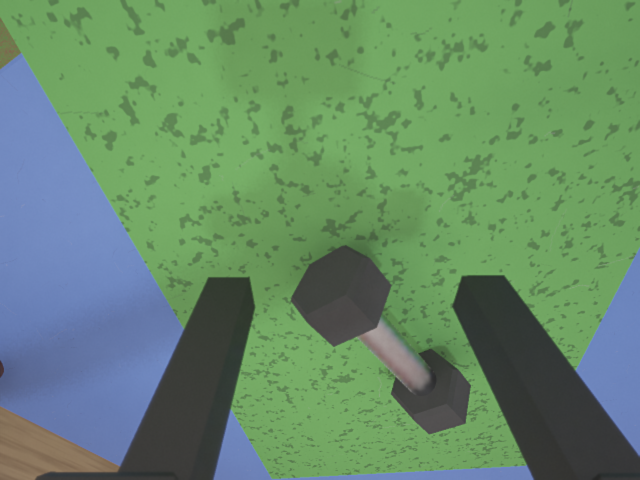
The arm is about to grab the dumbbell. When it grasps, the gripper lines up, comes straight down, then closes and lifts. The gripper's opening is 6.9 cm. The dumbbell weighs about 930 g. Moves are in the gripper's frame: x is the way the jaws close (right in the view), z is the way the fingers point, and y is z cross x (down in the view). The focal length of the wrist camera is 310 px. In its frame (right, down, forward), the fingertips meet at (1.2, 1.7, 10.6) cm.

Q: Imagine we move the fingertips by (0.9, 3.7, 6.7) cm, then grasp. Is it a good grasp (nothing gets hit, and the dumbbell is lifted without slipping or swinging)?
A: No
